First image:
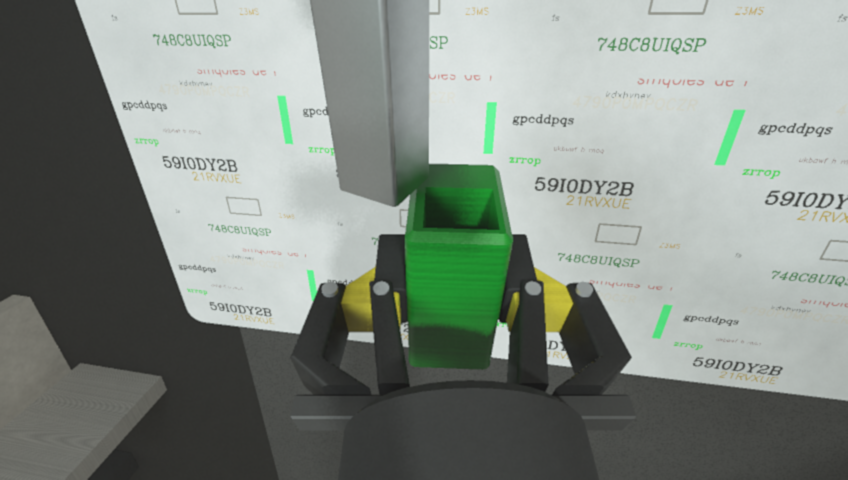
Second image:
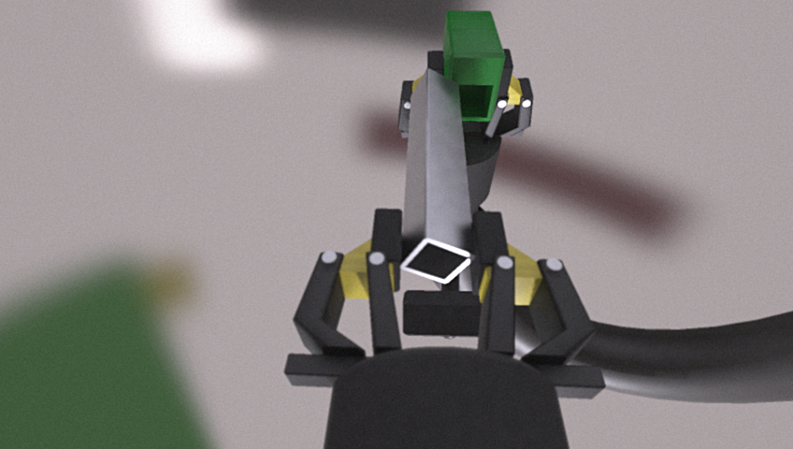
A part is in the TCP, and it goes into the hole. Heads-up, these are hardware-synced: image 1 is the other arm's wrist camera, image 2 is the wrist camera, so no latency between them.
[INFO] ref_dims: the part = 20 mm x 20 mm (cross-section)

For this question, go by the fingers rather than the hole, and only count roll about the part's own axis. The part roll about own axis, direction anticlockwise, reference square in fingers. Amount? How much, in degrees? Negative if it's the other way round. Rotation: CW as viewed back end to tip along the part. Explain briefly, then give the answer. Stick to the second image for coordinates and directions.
Across its tip, its midline runs from (418, 83) to (449, 99)
Square in the fingers, that would run from (416, 90) to (452, 91)
So it's rolled about 27° clockwise
=> -27
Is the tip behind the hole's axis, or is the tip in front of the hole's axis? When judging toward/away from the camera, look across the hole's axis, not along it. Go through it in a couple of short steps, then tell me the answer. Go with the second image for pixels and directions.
The second image: tip at (434, 91), hole at (472, 101)
The first image: tip at (385, 182), hole at (460, 207)
Let g be the gap along the axis, d the offset away from the second image's camera, and s the offset to the right in the second image
s ≈ -20.3 mm
In the second image it looks -9.9 mm out along the axis: 0.52 g + 0.85 d + 0.07 s = -9.9
In the first image it looks 5.9 mm out along the axis: 0.82 g - 0.55 d + 0.15 s = 5.9
Solving: g = 3.0 mm, d = -11.8 mm
=> In front
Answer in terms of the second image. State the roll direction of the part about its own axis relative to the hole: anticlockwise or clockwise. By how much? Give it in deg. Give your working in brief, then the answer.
Across its tip, its midline runs from (418, 83) to (449, 99)
Matched to the hole, that would run from (416, 90) to (452, 91)
So it's rolled about 27° clockwise
=> 27° clockwise
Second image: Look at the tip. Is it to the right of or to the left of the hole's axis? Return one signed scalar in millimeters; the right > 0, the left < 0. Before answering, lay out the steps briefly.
Tip at (434, 91), hole at (472, 101)
Gap along the axis ≈ 2.9 mm
Pushed straight in, it lands at (434, 88)
Its miss has a component of 36.6 px to the left
Scale that way ≈ 1.8 px/mm
Offset = 36.6 / 1.8 = 20.3 mm
=> -20.3
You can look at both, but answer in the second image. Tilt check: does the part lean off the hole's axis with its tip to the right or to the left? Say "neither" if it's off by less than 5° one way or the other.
neither
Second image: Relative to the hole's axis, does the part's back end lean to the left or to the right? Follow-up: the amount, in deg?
1° left
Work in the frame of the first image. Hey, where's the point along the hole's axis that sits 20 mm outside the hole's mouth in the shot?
(464, 142)
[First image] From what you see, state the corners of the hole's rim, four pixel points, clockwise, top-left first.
(425, 187), (492, 188), (499, 230), (422, 227)
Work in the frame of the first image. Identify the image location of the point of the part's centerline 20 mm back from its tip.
(380, 117)
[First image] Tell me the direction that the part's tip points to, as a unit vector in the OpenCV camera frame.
[0.01, 0.77, 0.63]
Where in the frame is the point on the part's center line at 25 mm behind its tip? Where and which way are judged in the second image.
(434, 116)
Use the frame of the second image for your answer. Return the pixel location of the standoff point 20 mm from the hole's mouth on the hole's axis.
(475, 121)
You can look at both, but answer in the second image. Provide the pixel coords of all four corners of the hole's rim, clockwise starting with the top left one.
(456, 84), (493, 85), (487, 117), (452, 117)
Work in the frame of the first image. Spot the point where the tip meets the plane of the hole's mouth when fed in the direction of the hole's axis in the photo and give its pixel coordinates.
(386, 190)
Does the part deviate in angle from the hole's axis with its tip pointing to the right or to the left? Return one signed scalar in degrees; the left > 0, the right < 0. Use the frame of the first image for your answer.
-1
